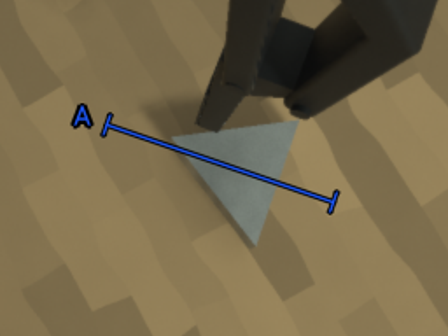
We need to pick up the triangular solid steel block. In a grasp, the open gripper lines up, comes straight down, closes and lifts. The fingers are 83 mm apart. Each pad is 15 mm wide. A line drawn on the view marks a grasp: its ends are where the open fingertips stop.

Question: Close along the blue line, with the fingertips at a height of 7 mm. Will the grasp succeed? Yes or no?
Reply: Yes
